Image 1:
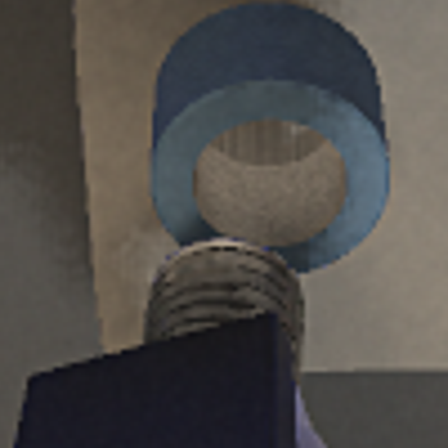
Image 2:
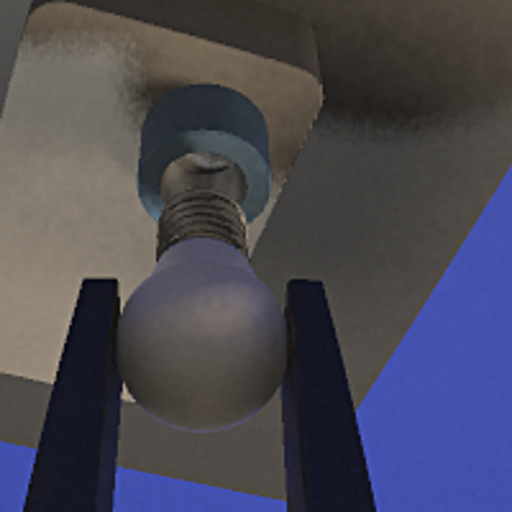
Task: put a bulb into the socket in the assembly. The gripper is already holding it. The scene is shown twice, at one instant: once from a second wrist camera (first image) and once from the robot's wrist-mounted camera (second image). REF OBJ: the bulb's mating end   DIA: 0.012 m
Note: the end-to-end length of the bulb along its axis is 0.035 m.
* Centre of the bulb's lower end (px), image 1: (227, 295)
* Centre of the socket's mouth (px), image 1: (270, 184)
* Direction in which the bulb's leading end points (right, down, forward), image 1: [0.07, -0.74, 0.67]
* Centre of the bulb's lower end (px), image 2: (202, 223)
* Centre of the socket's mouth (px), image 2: (204, 187)
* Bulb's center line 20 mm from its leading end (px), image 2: (202, 318)
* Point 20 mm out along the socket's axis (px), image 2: (203, 279)
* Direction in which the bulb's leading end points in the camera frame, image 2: [0.00, -0.68, 0.74]
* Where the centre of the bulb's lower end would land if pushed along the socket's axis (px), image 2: (203, 166)
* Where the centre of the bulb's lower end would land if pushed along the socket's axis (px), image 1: (227, 198)

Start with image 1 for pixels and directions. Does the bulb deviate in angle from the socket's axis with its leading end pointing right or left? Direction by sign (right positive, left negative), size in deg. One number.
4

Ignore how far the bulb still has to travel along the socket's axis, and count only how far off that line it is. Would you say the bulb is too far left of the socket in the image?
Yes

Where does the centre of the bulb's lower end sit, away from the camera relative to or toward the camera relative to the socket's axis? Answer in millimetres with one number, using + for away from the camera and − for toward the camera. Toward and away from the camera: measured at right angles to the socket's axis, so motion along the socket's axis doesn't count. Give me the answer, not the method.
1.2

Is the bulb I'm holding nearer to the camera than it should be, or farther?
It's farther than it should be.
